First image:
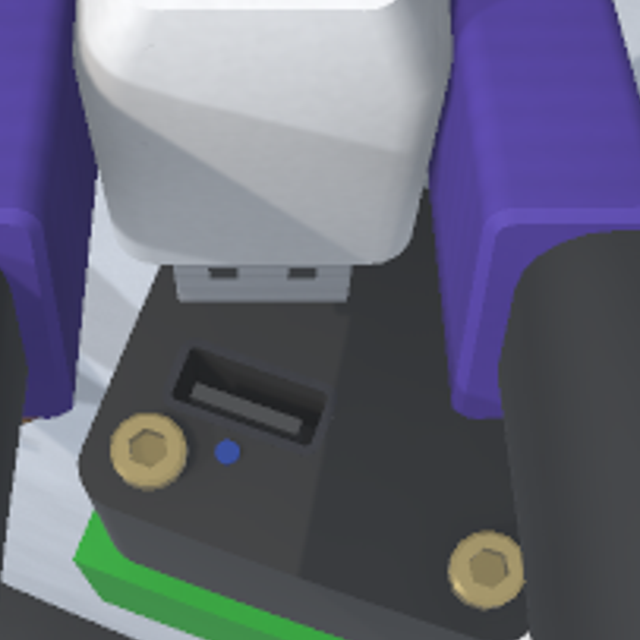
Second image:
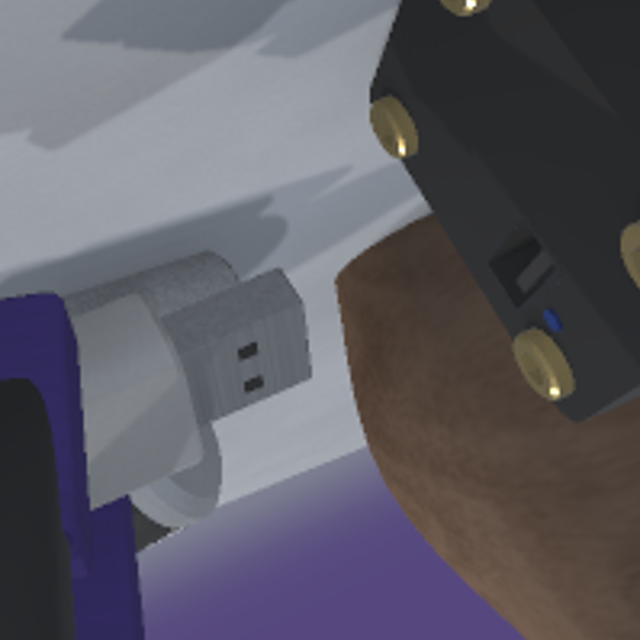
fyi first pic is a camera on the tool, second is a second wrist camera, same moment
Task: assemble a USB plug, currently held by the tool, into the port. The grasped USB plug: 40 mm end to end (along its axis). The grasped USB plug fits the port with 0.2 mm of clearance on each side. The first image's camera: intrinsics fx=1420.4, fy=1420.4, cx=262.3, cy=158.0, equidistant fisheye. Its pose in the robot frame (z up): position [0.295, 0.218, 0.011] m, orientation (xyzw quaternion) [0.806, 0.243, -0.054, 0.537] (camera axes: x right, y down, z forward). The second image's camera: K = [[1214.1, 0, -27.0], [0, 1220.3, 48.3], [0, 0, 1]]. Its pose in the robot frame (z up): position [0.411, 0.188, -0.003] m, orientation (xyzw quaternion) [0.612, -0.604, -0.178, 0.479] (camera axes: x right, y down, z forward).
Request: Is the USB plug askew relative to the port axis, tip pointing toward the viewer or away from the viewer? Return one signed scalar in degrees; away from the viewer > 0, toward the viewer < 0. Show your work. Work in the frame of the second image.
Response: Tip at [296, 323]
10 mm back along its center line: [195, 367]
If it were straight, that would be at [195, 367]
The difference has a component of 0.0 px toward the viewer
At about 1.46 px/mm, that's 0.0 / 1.46 = 0.0 mm
Its tail end leans asin(0.0 / 10) = 0° that way
Final answer: 0
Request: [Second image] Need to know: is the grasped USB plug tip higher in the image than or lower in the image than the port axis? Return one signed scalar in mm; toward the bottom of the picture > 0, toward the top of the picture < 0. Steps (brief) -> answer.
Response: Tip at [296, 323], port at [520, 265]
Gap along the axis ≈ 20.4 mm
Pushed straight in, it lands at [500, 234]
Its miss has a component of 36.8 px toward the top of the picture
Scale that way ≈ 11.78 px/mm
Offset = 36.8 / 11.78 = 3.1 mm
Final answer: -3.1
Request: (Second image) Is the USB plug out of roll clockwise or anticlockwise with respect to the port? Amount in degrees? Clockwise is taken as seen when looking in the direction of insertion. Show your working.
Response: Across its tip, its midline runs from [284, 304] to [309, 342]
Matched to the port, that would run from [284, 300] to [309, 346]
So it's rolled about 20° anticlockwise
Final answer: 20° anticlockwise
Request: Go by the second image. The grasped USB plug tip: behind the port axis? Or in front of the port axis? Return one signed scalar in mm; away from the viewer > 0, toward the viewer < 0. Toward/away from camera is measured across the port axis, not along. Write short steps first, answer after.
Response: The second image: tip at [296, 323], port at [520, 265]
The first image: tip at [262, 273], port at [249, 396]
Let g be the gap along the axis, d the offset away from the second image's camera, and s the offset downward in the second image
s ≈ -3.1 mm
In the second image it looks 19.1 mm out along the axis: 0.93 g + 0.37 d + 0.01 s = 19.1
In the first image it looks 1.2 mm across the axis (right is positive): -0.84 d - 0.54 s = 1.2
Solving: g = 20.3 mm, d = 0.6 mm
Final answer: +0.6
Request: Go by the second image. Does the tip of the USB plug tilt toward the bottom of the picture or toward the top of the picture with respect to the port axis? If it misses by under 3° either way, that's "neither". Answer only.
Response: neither
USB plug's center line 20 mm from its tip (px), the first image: [262, 146]
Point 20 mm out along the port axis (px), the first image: [247, 314]
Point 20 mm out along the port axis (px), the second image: [318, 354]
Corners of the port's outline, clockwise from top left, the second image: [523, 217], [557, 268], [517, 310], [487, 262]
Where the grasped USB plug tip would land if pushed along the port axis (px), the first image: [262, 362]
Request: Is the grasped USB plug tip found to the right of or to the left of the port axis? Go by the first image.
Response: Right
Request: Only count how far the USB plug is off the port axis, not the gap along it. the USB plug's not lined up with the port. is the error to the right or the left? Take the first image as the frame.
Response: to the right
